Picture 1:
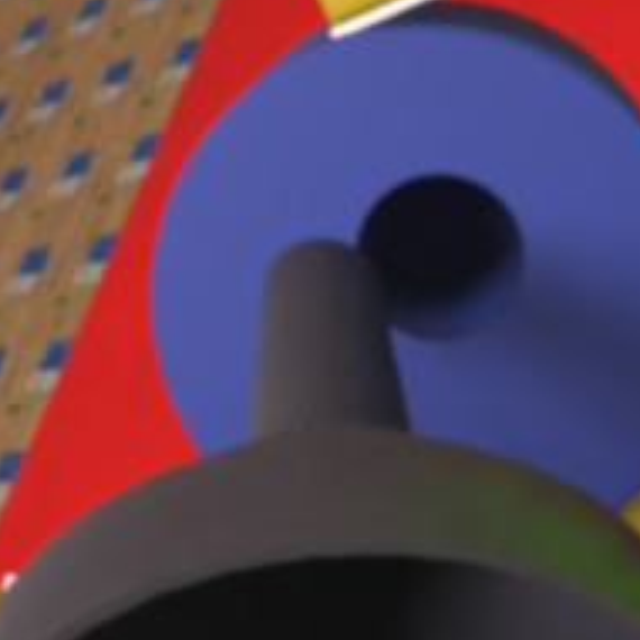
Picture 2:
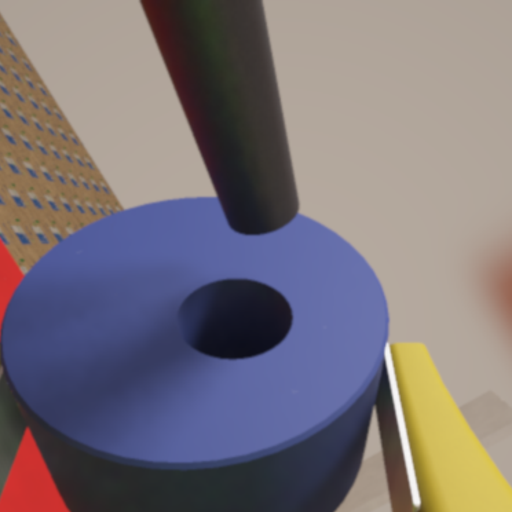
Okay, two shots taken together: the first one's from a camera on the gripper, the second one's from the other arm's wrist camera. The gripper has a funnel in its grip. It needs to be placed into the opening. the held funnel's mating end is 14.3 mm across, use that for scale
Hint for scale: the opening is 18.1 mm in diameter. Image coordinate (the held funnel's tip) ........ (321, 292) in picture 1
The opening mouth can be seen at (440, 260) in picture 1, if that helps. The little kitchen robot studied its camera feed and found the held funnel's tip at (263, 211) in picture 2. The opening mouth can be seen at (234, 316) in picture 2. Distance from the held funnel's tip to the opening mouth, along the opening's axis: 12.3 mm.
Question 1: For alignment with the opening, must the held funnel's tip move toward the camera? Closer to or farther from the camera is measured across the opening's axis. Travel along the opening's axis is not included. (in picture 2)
Yes
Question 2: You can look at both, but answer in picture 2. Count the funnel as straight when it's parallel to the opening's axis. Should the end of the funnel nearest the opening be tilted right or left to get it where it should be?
left
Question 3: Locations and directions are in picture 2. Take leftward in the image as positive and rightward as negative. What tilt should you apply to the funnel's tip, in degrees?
13°
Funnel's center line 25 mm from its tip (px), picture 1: (329, 426)
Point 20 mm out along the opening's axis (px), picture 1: (435, 312)
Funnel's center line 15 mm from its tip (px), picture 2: (237, 122)
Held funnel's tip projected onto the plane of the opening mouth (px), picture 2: (263, 273)
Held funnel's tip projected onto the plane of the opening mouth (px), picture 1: (333, 261)
